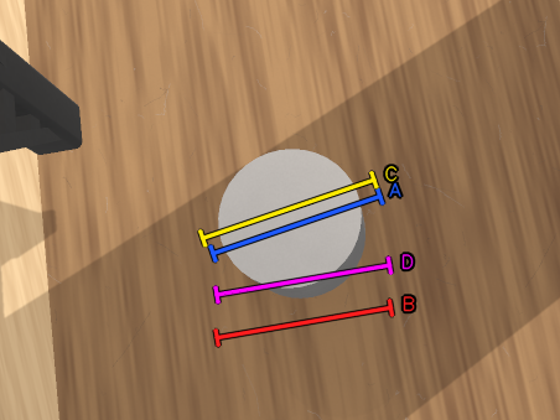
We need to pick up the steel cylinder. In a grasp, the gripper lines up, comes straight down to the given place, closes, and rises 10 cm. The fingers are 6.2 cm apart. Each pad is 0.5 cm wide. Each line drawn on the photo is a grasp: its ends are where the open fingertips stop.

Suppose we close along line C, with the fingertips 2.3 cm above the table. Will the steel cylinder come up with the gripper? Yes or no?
Yes
